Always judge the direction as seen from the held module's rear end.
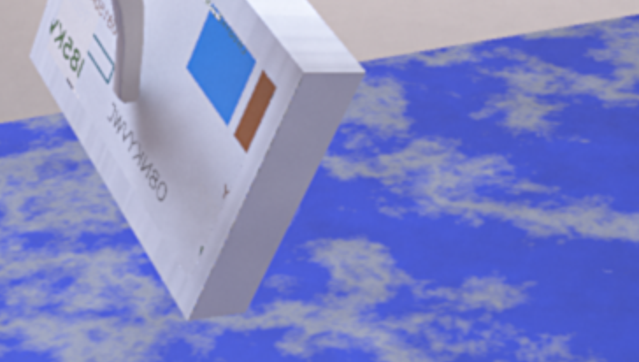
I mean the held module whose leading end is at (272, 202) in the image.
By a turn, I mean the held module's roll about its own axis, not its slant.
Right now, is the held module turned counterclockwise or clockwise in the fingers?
Counterclockwise
